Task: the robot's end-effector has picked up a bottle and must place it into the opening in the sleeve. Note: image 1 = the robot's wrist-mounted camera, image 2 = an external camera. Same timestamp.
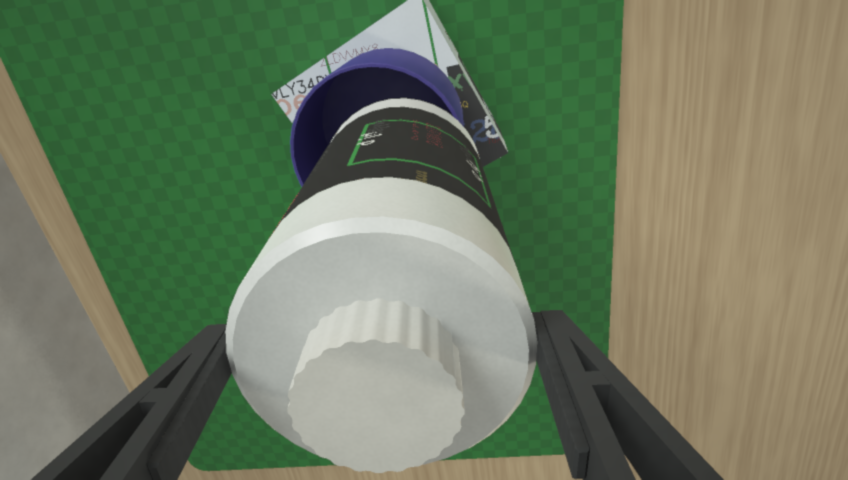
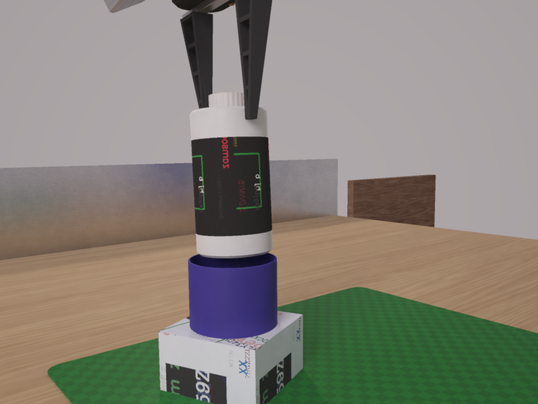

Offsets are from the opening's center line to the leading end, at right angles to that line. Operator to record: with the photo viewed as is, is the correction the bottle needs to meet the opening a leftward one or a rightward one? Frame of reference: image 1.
Leftward
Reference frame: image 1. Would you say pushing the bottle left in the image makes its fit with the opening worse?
No
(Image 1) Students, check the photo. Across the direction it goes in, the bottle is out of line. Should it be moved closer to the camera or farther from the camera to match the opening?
Closer
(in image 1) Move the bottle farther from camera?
No
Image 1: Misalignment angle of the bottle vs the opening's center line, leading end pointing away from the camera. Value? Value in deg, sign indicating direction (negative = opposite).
1
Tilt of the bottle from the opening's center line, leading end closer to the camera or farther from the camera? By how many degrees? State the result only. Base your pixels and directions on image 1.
1 degree farther
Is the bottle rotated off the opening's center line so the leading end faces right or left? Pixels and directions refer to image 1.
Left
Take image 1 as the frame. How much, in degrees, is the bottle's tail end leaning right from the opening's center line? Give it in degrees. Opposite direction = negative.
2
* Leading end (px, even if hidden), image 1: [403, 176]
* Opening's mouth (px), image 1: [377, 155]
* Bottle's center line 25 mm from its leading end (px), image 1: [400, 199]
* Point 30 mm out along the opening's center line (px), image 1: [365, 181]
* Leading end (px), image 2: [235, 251]
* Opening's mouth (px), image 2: [232, 258]
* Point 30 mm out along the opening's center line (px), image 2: [232, 220]
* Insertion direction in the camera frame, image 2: [0.01, 0.99, 0.10]
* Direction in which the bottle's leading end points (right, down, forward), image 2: [0.04, 1.00, 0.07]
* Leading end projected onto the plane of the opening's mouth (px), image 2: [235, 254]
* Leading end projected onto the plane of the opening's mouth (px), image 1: [403, 174]
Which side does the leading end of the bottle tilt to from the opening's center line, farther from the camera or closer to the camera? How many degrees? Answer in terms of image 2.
2 degrees closer
